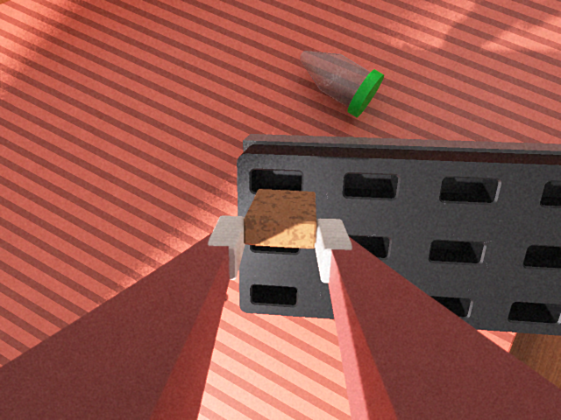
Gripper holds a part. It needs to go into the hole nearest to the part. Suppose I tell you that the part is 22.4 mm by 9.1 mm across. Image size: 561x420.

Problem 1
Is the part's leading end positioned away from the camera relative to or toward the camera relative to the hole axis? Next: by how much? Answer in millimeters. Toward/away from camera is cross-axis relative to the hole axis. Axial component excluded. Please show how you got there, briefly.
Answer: Leading end at (286, 200), hole at (276, 182)
Gap along the axis ≈ 34.5 mm
Pushed straight in, it lands at (290, 178)
Its miss has a component of 7.4 px toward the camera
Scale that way ≈ 1.98 px/mm
Offset = 7.4 / 1.98 = 3.7 mm
Final answer: toward, 3.7 mm

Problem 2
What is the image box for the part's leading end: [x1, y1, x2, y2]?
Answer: [259, 190, 313, 211]

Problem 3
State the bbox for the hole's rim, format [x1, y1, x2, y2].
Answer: [251, 169, 302, 194]

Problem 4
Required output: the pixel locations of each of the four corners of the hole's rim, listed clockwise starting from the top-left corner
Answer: (251, 169), (302, 172), (301, 194), (251, 192)

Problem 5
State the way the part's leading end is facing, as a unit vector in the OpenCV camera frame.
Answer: [0.09, -0.33, 0.94]

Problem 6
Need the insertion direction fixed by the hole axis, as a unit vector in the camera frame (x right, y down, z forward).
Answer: [0.09, -0.33, 0.94]
